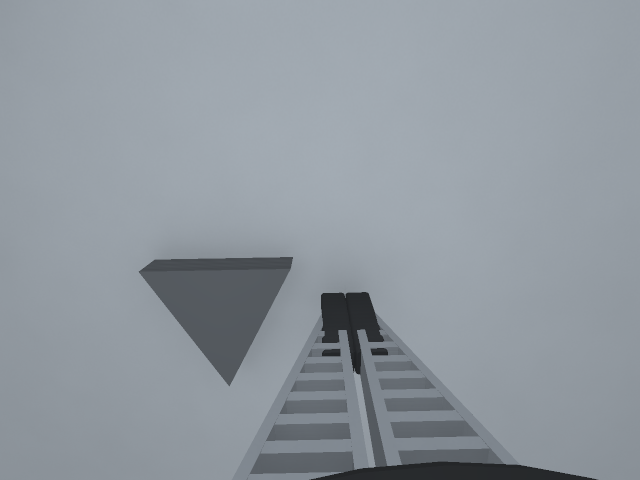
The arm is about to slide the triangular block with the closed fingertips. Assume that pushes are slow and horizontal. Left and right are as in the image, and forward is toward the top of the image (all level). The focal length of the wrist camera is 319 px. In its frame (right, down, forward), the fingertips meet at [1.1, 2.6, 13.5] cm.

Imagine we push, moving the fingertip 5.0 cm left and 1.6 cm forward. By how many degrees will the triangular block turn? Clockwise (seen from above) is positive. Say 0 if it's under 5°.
-56
